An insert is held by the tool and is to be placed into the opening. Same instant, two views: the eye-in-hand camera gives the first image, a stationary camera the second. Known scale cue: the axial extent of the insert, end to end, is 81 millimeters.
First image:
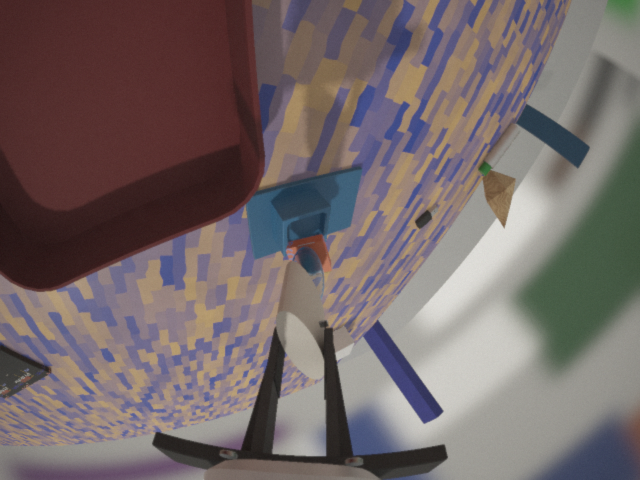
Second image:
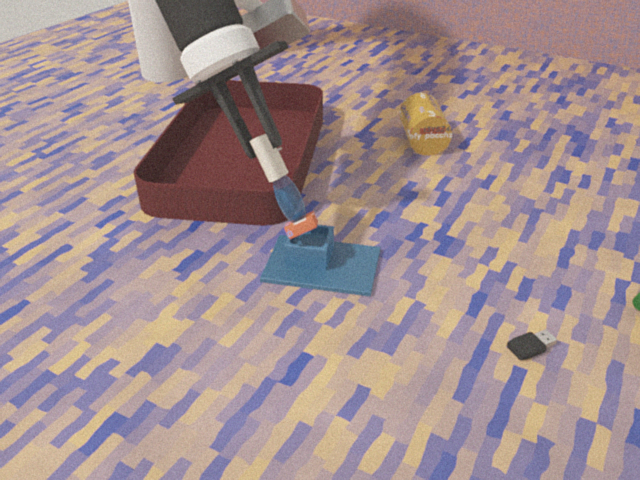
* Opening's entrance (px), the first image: (306, 232)
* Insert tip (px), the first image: (309, 252)
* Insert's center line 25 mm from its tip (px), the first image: (308, 274)
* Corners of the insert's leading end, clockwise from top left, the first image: (288, 241), (322, 234), (330, 262), (298, 269)
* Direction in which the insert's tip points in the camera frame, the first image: [0.01, -0.49, 0.87]
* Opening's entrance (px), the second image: (309, 235)
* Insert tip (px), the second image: (304, 230)
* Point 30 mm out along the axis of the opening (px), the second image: (309, 204)
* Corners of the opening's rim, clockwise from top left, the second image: (297, 223), (329, 227), (323, 246), (289, 242)
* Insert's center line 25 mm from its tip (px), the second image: (291, 202)
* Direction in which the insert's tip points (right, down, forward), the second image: [0.42, 0.89, 0.16]
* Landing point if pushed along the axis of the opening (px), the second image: (304, 240)
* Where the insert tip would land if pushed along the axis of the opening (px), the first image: (303, 242)
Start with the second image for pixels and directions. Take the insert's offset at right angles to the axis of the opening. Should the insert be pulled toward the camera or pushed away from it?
pushed
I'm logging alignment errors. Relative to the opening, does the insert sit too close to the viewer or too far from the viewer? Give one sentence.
It sits too close to the viewer.
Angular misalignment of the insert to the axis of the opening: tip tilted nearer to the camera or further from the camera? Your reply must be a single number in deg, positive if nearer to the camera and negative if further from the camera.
26.3
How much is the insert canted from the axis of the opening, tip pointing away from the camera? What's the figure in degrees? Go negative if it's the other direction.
-26.3
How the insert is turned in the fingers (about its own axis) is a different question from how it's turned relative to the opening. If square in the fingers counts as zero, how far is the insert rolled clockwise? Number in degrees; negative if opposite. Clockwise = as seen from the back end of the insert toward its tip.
-15.1
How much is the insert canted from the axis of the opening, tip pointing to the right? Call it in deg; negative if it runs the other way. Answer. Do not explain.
24.0
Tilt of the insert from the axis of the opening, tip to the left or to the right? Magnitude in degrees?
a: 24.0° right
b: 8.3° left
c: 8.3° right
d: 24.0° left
a
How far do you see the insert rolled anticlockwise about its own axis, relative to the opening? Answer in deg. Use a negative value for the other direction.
15.1
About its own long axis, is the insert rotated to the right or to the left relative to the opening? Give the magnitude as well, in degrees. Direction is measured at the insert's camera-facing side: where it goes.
15.1° right
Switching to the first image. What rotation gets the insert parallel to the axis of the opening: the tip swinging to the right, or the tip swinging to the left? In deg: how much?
18.7° left
